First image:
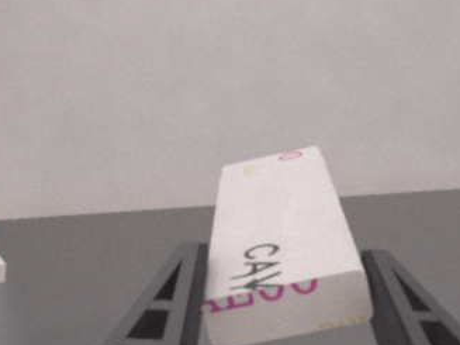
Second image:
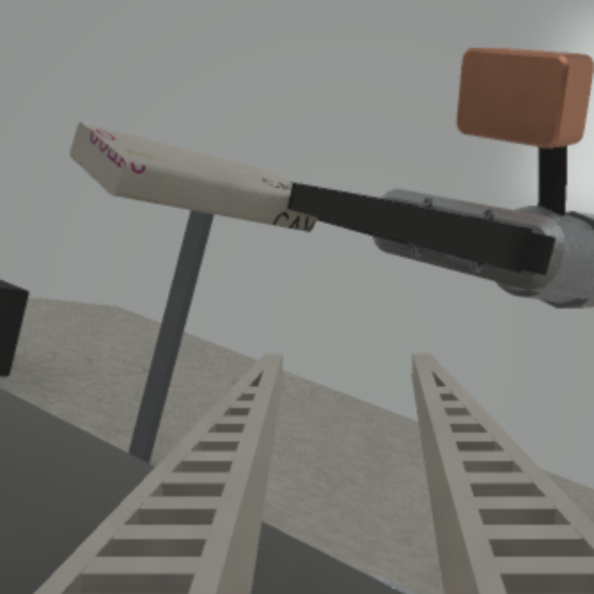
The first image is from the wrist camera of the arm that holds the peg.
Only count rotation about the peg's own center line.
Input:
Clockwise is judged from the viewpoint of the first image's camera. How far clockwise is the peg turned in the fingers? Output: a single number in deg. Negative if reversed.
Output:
-16
